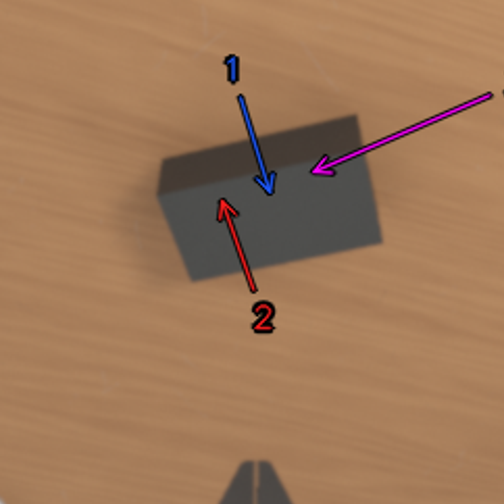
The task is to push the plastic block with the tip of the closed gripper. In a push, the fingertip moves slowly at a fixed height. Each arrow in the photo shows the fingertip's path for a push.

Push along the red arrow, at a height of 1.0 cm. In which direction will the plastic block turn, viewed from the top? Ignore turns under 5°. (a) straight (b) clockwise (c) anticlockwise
b
